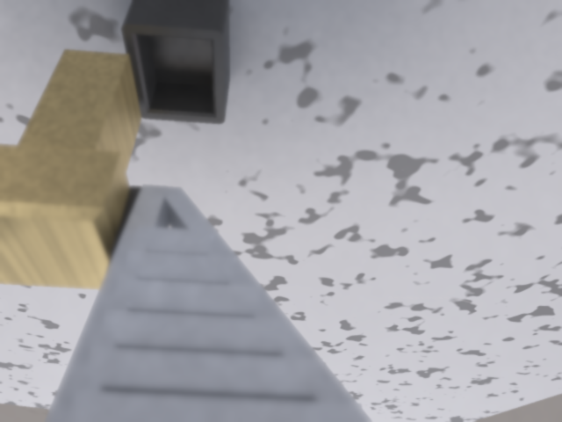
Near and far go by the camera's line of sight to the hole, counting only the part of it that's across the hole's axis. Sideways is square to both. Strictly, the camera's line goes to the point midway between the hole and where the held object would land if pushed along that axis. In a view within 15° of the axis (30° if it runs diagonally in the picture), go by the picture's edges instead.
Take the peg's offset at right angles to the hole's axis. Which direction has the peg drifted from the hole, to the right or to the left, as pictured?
It has drifted to the left.

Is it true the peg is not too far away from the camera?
No

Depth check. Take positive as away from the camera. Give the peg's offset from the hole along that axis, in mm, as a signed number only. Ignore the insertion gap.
+4.2

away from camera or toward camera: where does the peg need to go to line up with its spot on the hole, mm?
toward camera, 4.2 mm
